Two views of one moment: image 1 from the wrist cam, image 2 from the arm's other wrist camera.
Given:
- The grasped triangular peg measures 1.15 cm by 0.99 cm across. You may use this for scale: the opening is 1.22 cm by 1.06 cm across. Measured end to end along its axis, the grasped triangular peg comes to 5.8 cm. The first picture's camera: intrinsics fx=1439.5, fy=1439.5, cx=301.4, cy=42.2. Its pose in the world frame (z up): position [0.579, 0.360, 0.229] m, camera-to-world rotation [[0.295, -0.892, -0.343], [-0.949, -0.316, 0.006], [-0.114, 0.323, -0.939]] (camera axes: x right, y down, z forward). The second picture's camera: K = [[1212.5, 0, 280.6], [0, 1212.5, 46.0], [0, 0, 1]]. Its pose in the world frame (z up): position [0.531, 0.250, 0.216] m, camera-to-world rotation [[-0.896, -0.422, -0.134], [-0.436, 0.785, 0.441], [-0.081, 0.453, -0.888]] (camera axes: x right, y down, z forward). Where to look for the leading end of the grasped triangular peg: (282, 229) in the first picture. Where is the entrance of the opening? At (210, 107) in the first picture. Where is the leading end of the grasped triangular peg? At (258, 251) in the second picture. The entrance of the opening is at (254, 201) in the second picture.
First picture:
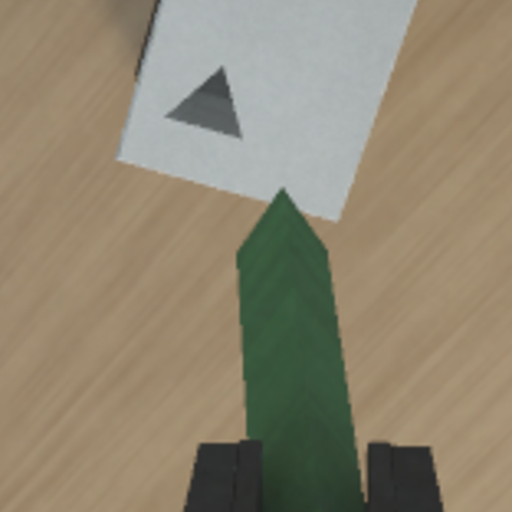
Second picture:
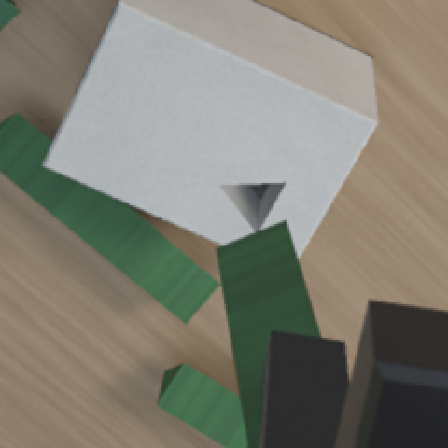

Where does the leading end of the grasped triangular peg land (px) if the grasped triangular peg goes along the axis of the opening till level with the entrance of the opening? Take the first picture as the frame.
(287, 113)

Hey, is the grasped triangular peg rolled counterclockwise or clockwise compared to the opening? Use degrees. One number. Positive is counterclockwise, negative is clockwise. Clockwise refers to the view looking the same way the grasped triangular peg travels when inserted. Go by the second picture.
+17

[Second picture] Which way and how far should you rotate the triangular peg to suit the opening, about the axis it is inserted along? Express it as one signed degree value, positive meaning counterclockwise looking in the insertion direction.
-17°

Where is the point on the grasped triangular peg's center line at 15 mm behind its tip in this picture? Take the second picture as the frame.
(270, 302)

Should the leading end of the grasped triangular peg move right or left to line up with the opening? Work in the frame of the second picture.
left

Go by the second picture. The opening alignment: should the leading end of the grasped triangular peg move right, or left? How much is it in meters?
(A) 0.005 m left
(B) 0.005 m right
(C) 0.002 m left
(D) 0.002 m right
C

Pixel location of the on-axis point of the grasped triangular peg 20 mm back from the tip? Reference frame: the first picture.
(293, 336)

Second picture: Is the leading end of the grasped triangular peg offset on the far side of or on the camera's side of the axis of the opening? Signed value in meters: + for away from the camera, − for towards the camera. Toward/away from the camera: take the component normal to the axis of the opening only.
-0.011

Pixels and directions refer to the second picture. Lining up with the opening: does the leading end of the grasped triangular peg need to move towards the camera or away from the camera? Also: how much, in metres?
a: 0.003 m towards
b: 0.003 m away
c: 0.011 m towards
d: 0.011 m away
d

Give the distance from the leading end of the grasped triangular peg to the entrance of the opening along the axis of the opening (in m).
0.036

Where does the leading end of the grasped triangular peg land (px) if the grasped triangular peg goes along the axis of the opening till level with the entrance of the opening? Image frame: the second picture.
(268, 145)

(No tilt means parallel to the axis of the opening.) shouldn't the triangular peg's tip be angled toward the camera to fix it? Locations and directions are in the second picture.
yes

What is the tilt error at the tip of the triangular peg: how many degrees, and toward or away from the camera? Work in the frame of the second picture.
4° away from the camera

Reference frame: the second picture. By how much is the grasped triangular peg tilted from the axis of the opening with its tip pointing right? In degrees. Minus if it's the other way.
-9

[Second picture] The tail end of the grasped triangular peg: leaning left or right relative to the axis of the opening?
right

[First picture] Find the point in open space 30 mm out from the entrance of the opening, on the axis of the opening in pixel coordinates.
(193, 200)

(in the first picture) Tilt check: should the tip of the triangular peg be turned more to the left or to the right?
right

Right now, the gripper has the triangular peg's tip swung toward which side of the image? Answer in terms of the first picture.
Left
